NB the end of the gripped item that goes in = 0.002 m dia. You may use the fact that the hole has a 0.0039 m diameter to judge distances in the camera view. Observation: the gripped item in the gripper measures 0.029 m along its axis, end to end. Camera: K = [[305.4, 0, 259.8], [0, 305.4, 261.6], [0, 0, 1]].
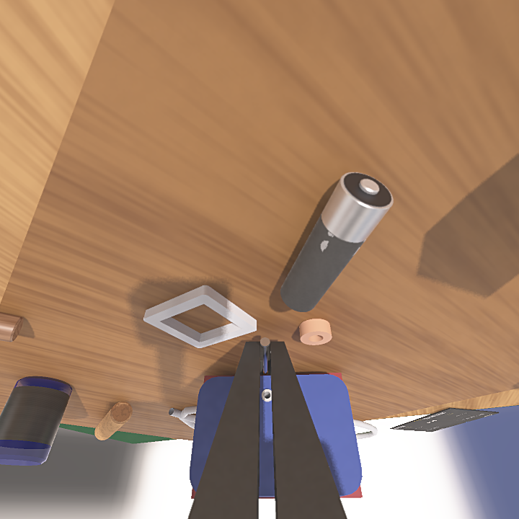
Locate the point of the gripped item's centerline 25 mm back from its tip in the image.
(265, 346)
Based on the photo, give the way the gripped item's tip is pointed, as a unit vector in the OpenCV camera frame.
[0.02, 0.74, 0.67]
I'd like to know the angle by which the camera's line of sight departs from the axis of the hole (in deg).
16°
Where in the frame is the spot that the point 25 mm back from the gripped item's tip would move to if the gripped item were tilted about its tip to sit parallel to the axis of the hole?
(263, 353)
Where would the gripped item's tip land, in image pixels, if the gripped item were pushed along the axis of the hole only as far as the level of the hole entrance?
(267, 389)
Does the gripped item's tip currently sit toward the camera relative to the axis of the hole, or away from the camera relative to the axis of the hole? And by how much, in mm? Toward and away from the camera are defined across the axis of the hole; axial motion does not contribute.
Away, 3 mm
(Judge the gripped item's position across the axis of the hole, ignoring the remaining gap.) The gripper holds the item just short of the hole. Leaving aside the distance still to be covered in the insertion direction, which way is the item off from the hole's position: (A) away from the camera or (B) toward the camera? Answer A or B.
A
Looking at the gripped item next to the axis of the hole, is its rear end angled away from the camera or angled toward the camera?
Away
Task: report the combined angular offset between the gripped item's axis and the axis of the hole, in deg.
8°
